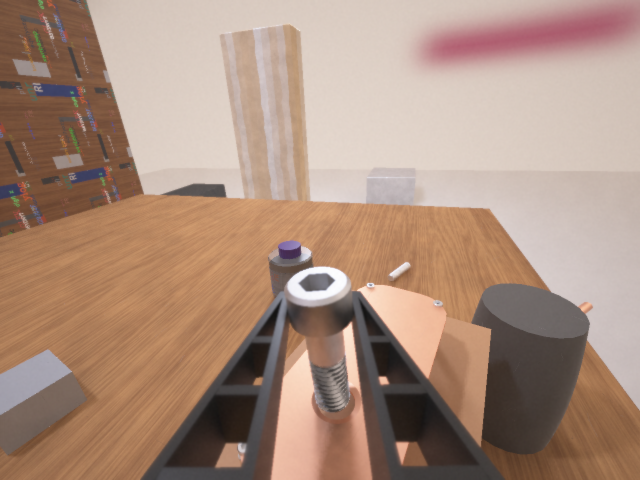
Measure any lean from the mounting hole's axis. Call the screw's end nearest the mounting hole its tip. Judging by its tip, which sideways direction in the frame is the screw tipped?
Right
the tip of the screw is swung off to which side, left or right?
right
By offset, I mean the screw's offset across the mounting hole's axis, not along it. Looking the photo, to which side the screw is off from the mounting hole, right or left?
Left
